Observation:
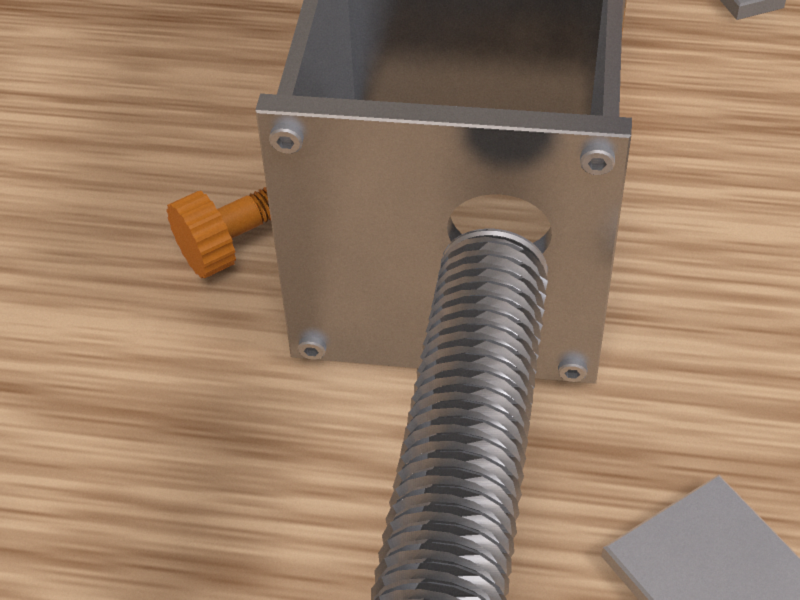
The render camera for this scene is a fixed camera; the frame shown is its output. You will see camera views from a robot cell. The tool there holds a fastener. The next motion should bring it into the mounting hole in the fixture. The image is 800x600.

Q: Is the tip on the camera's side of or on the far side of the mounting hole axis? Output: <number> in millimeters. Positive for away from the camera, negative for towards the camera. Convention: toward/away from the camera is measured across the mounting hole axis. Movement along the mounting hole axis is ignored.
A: -9
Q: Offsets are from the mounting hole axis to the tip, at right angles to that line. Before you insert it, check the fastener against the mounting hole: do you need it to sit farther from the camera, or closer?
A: Farther
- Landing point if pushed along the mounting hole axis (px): [502, 199]
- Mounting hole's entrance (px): [499, 231]
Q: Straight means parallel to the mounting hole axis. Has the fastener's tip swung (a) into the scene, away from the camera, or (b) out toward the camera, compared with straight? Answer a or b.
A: a
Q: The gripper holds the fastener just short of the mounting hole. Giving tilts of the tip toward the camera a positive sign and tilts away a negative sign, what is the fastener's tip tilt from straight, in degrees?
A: -4°
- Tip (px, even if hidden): [494, 265]
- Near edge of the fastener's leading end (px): [498, 229]
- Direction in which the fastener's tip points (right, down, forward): [0.17, -0.71, 0.69]
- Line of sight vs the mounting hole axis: 47°
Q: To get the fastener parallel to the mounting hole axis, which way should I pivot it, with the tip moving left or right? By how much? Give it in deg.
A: 2° left
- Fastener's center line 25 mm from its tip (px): [477, 368]
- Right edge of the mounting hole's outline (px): [551, 237]
